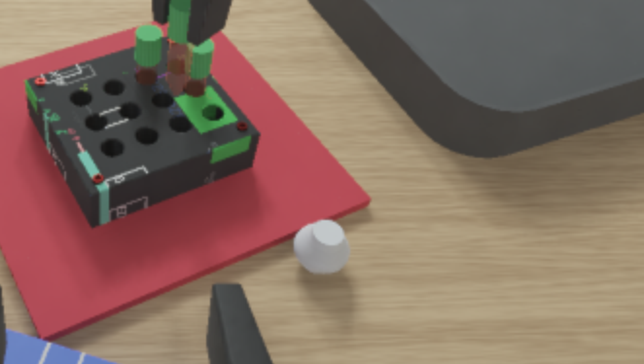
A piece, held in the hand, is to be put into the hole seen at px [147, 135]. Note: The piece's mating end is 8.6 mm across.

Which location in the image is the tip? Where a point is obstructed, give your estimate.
(176, 93)

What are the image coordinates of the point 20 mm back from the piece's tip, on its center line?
(180, 53)

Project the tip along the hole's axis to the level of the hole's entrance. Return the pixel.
(172, 124)

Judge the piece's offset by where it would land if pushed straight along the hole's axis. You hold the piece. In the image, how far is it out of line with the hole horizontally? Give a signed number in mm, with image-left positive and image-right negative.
-10 mm

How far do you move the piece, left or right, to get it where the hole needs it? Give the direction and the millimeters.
10 mm left

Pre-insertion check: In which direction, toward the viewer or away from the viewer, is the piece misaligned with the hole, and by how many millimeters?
Away from the viewer, 7 mm

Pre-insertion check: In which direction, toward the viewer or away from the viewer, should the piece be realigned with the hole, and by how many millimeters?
Toward the viewer, 7 mm

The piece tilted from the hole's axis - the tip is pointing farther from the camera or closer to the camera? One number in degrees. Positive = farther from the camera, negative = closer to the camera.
0
